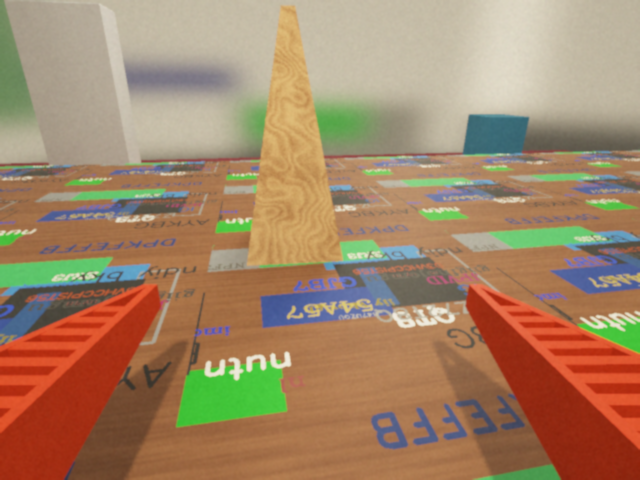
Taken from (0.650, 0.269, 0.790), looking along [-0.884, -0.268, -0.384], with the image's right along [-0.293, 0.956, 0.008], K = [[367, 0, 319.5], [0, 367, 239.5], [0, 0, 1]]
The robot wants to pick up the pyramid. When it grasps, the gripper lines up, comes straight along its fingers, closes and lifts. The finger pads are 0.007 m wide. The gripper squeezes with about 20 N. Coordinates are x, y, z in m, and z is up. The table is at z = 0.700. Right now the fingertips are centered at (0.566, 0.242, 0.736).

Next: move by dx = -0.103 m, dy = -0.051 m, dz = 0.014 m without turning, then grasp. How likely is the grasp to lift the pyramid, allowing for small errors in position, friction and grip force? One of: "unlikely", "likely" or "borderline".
likely
